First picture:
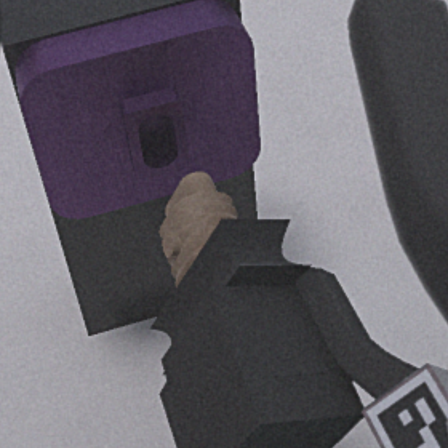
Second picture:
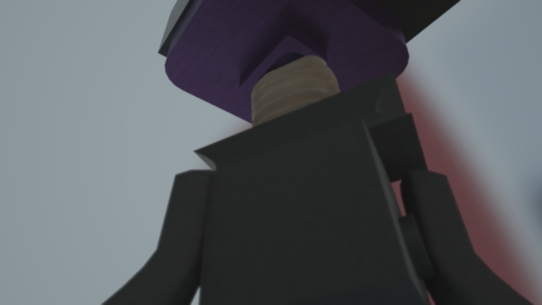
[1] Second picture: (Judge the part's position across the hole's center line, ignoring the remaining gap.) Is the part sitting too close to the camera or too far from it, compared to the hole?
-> Too close
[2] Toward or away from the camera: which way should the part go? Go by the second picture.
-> Away from the camera
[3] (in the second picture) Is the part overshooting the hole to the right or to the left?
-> right
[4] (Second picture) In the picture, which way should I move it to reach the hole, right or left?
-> left
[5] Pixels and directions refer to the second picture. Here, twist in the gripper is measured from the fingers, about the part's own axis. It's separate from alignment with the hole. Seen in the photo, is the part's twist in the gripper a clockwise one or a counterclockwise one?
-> It's a counterclockwise twist.
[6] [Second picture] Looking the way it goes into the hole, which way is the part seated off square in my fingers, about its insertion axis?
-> Counterclockwise
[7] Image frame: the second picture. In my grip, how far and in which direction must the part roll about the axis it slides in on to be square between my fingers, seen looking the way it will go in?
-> 25° clockwise
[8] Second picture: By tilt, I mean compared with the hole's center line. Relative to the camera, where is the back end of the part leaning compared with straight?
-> Toward the camera
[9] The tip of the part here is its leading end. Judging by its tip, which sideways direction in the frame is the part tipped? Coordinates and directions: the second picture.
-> Left
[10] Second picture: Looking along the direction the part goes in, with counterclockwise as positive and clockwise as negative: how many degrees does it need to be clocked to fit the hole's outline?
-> 27°
